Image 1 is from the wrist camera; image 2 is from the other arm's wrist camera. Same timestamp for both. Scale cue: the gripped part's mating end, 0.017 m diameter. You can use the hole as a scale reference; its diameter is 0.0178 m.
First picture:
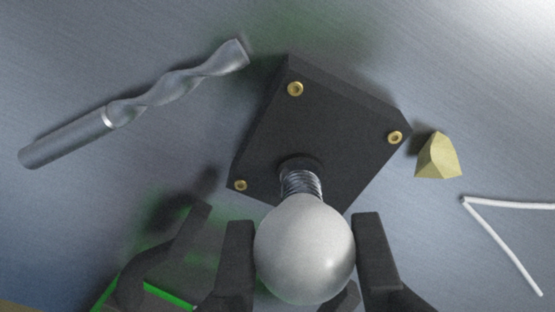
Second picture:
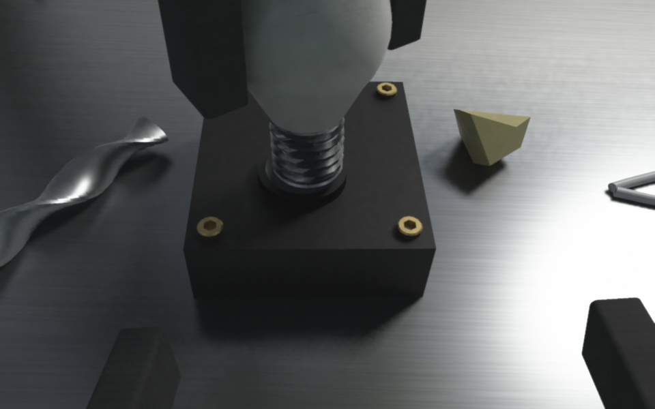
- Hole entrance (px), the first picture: (300, 178)
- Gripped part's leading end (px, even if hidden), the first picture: (300, 185)
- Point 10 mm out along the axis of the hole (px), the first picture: (301, 193)
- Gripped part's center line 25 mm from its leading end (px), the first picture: (302, 224)
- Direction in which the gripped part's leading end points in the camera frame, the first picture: [0.03, -0.51, 0.86]
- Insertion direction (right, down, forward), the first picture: [0.02, -0.55, 0.83]
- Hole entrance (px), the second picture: (302, 167)
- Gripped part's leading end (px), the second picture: (307, 167)
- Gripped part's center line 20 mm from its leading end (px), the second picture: (306, 97)
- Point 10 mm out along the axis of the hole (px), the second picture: (302, 136)
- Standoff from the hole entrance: 1.9 mm
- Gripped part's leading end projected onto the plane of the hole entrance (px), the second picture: (307, 173)
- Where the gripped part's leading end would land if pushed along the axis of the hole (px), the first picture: (300, 182)
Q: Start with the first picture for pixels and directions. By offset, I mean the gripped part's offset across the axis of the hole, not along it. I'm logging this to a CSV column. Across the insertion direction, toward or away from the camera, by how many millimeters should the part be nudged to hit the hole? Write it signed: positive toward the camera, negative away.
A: 2.4
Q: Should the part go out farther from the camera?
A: No
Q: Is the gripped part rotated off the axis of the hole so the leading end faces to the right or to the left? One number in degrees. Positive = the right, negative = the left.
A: 0
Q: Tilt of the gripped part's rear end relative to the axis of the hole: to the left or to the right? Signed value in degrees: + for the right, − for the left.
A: 0
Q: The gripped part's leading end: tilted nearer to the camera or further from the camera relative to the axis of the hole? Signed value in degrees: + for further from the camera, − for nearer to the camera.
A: 3
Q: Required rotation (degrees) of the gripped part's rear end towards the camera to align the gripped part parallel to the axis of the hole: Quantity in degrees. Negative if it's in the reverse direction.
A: -3
